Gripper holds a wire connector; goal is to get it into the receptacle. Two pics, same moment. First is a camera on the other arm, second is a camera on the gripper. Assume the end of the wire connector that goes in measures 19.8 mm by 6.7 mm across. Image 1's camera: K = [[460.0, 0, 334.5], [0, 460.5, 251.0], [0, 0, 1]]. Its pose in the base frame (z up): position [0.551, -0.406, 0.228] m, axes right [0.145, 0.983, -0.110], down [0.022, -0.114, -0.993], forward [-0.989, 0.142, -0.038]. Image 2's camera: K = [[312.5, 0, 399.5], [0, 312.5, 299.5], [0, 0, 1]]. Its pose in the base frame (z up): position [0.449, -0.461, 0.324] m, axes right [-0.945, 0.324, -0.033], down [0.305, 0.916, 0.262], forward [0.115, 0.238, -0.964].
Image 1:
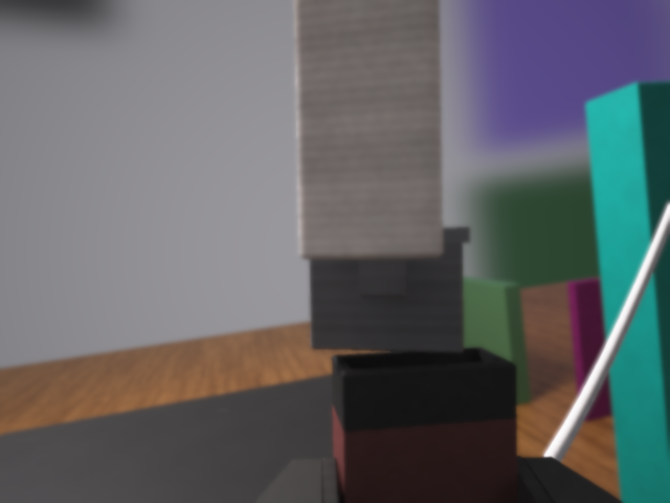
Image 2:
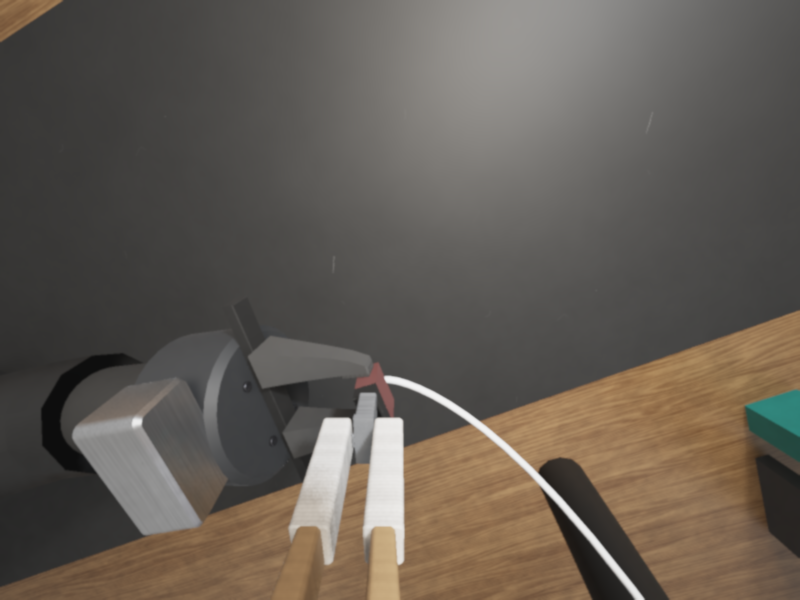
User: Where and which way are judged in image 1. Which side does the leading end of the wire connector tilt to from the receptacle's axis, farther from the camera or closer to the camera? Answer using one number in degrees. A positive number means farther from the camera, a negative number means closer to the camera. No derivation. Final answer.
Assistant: 0

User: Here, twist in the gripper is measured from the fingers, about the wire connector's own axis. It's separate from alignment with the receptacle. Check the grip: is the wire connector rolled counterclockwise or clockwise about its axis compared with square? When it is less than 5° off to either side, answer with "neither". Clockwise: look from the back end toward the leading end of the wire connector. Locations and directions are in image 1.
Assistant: neither

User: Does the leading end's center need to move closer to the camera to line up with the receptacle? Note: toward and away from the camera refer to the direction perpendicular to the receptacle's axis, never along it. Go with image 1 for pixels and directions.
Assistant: No

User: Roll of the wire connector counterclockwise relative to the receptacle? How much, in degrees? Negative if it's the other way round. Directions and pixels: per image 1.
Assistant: -19

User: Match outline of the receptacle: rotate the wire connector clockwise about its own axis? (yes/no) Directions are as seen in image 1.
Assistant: No

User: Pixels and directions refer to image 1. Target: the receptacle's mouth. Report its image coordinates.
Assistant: [419, 358]

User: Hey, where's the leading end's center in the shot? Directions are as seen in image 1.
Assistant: [386, 345]

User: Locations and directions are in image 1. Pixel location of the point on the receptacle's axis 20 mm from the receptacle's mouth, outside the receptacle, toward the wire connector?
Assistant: [417, 211]

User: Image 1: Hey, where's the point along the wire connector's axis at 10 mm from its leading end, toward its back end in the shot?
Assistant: [385, 271]

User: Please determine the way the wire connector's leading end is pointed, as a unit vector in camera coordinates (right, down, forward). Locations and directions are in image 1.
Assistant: [0.02, 1.00, 0.03]

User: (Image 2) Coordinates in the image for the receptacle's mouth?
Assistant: [373, 417]

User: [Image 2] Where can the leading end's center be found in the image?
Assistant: [368, 412]

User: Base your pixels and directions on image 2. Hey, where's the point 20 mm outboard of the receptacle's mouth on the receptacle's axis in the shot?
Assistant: [368, 455]

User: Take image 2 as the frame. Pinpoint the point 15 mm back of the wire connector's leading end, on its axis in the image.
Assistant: [364, 440]

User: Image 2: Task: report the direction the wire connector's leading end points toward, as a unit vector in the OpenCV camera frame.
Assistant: [0.01, -0.35, 0.94]

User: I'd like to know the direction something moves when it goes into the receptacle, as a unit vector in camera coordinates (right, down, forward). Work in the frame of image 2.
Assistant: [0.00, -0.35, 0.94]

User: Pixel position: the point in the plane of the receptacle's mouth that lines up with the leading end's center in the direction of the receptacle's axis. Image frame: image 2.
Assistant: [369, 409]

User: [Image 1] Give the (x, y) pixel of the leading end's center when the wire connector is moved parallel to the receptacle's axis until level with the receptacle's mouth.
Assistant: [386, 360]
